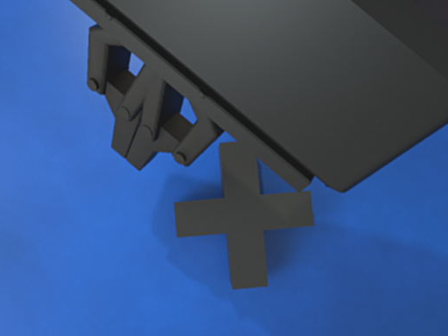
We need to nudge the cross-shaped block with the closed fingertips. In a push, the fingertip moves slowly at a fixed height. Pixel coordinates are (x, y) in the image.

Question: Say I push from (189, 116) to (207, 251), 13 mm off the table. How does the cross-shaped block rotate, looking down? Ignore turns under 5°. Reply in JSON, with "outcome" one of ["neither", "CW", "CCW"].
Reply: {"outcome": "CCW"}
